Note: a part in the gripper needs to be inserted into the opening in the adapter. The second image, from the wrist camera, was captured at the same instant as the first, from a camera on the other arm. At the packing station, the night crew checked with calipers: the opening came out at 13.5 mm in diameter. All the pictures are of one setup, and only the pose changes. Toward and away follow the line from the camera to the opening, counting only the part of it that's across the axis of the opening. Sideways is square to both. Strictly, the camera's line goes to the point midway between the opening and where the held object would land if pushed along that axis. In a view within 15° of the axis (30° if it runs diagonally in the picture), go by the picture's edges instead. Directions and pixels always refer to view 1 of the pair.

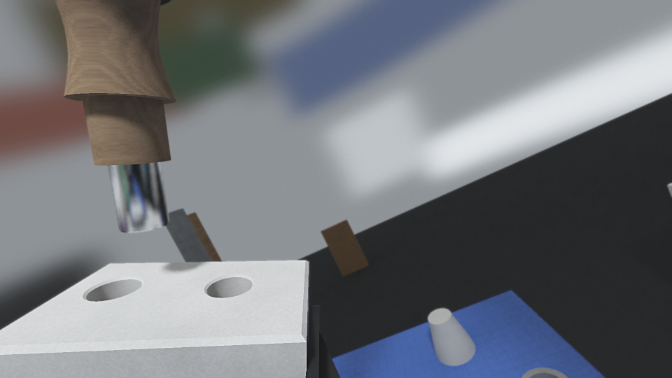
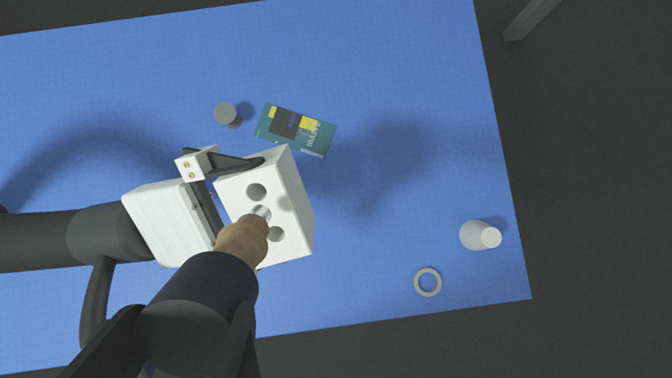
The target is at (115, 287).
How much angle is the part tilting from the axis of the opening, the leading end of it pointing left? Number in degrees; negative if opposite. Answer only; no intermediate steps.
-3
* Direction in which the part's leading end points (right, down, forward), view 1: [0.03, 0.98, 0.19]

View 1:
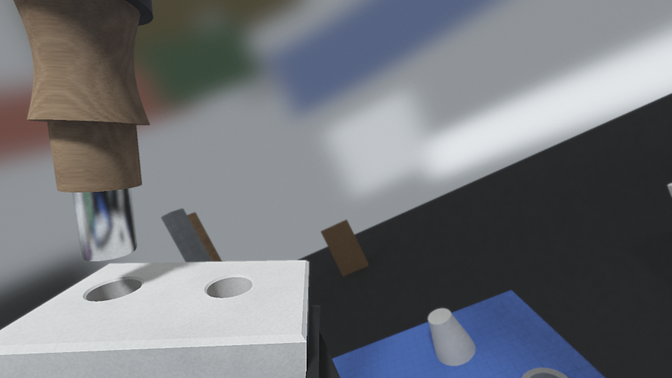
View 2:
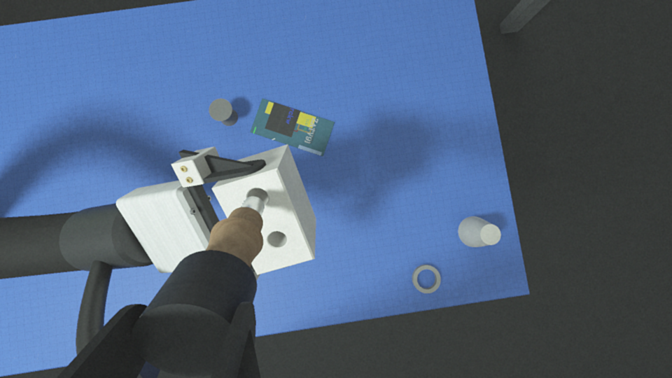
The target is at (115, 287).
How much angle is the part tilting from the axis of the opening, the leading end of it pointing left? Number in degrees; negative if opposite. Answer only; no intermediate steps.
0
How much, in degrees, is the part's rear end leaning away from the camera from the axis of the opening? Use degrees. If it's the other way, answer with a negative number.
0
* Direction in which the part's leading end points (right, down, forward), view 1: [-0.02, 0.99, 0.17]

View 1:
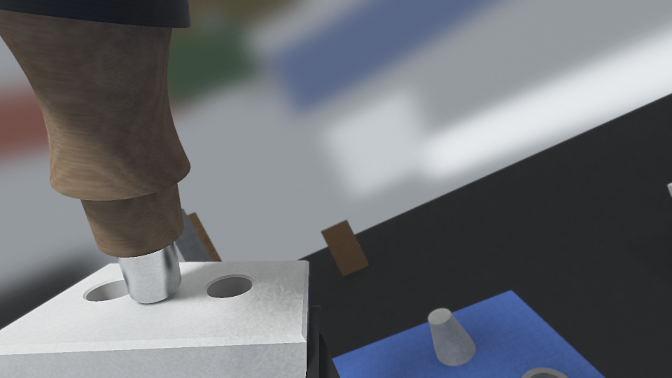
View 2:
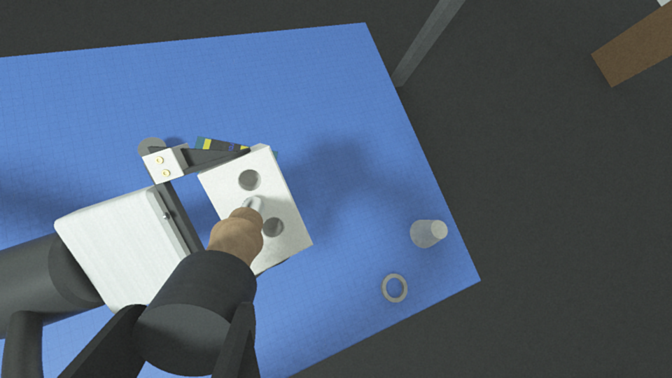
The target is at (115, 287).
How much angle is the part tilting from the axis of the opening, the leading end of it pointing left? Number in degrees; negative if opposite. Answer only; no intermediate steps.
-6
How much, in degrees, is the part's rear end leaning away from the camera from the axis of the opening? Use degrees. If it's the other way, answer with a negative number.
-20
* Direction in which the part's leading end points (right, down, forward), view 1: [-0.14, 0.86, 0.49]

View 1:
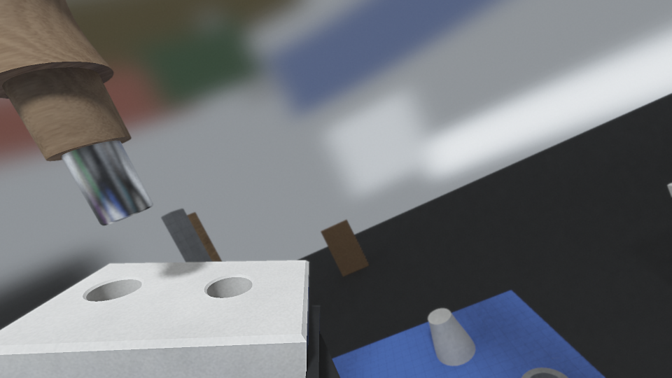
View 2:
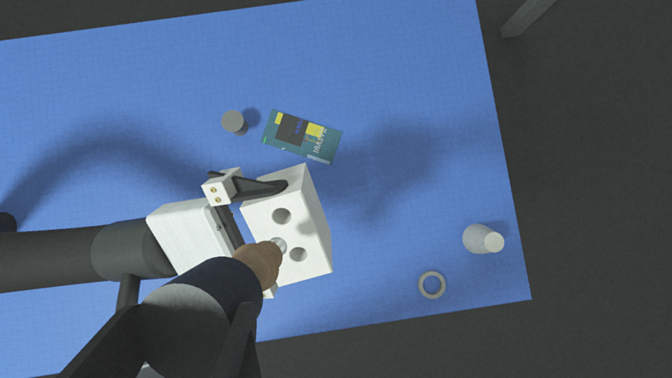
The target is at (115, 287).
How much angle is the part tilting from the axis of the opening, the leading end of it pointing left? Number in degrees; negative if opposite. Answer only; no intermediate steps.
-18
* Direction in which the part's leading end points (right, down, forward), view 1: [0.33, 0.92, 0.24]
